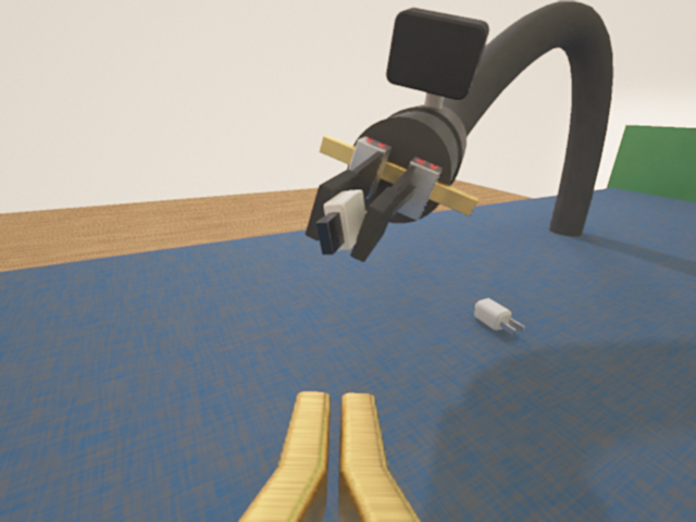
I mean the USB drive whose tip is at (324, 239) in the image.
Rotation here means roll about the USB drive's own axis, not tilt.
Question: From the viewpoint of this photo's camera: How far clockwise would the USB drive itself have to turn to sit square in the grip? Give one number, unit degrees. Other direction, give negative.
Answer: 28

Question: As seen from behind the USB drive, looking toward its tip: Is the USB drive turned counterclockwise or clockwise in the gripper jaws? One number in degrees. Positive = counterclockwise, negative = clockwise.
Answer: -28
